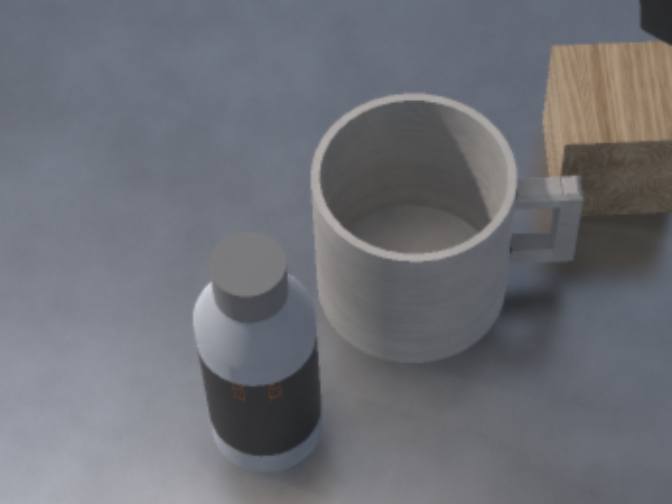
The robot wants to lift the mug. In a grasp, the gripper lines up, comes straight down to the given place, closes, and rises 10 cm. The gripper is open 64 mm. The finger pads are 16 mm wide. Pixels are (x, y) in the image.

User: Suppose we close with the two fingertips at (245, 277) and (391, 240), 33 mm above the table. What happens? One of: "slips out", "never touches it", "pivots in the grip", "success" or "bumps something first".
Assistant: success
